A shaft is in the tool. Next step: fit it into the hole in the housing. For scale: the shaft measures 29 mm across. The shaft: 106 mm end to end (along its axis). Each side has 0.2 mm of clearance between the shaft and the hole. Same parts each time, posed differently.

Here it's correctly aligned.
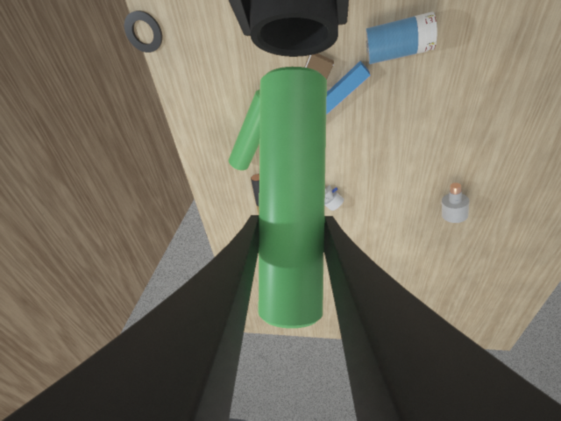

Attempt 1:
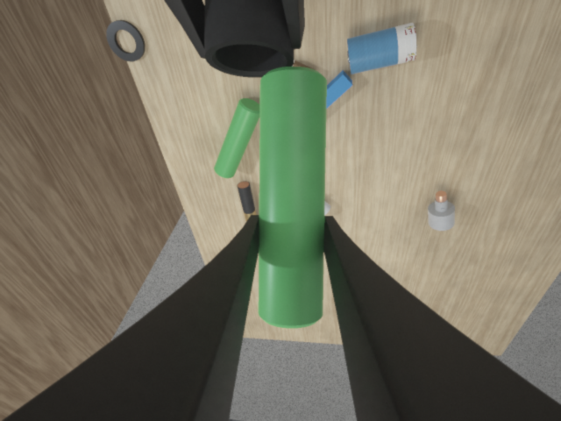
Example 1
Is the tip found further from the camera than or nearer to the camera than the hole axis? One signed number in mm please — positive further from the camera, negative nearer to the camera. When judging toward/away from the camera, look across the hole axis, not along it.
+0.3
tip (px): (293, 77)

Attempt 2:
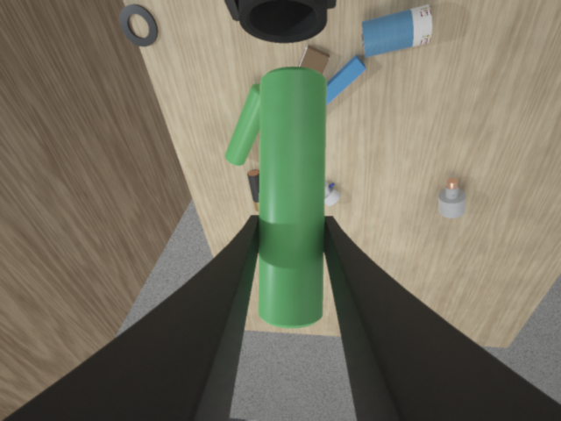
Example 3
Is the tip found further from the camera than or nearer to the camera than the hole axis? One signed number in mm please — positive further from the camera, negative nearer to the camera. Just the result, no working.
+0.4
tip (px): (293, 77)
